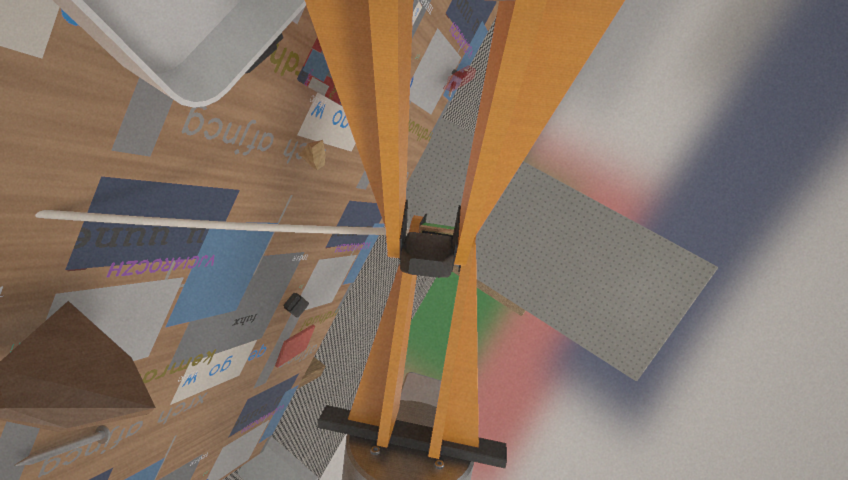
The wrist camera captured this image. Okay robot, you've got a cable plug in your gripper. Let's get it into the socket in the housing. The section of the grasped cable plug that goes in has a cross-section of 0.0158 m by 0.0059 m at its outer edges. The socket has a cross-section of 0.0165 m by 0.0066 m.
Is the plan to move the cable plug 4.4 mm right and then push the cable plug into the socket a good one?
No. Swing the cable plug's tail end 4° left and 10° up in the image, pivoting on its tip. Then make that move, and slide it straight in.

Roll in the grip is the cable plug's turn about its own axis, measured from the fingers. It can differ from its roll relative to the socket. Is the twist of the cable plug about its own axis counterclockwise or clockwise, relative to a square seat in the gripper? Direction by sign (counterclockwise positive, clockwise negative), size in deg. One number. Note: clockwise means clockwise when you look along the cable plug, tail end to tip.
0

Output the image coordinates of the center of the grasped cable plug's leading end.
(429, 240)

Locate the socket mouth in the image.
(439, 240)

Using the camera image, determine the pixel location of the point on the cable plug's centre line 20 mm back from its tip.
(427, 254)

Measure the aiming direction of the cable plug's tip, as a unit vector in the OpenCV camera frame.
[0.04, -0.28, 0.96]

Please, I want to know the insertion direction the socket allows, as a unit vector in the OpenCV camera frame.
[0.12, -0.11, 0.99]

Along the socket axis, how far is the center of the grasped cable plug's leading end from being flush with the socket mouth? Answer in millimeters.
Hard to tell when looking along the axis: roughly 0 to 14 mm. A look from the side would settle it.

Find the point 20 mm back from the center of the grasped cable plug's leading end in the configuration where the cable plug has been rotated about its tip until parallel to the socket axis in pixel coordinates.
(423, 245)

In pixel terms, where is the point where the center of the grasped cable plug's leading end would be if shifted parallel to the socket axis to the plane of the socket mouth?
(429, 239)
